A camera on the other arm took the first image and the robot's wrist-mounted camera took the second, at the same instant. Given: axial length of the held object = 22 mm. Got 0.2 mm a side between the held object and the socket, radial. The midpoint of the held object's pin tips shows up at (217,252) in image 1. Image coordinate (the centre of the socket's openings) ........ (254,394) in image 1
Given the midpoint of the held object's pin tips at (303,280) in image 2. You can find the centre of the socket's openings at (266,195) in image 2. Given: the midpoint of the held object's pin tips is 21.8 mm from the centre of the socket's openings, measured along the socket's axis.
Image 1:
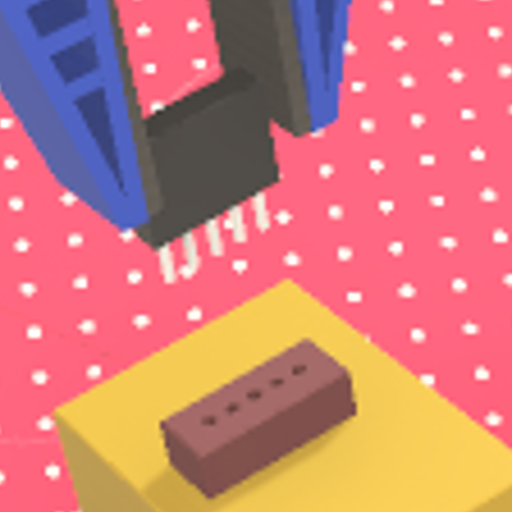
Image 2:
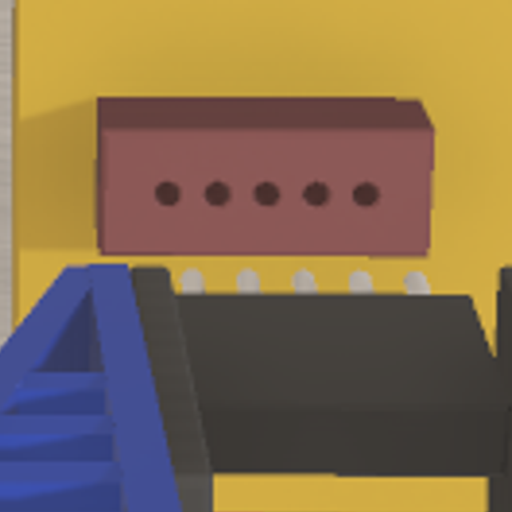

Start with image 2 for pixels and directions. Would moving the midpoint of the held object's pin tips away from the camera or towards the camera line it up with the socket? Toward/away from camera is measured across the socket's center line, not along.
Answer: away

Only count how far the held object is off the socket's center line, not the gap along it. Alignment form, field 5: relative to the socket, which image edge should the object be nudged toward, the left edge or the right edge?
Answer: Left edge

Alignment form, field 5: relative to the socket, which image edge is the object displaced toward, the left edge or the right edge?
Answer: Right edge

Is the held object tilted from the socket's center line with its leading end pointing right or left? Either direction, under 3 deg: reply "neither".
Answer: neither

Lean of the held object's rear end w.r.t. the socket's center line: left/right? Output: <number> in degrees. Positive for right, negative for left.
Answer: -1

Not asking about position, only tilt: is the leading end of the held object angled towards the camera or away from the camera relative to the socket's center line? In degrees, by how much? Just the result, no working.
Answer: 2 deg towards

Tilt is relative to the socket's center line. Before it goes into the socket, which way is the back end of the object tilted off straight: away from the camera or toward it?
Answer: The back end is tilted 2° away from the camera.
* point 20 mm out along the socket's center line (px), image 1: (228,272)
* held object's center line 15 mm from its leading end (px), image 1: (197,155)
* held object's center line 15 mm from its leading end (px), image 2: (328,385)
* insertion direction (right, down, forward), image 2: [0.01, -0.28, 0.96]
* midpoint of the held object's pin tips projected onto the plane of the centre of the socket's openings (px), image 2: (270,164)
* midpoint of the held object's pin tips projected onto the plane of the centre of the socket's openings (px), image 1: (245,385)
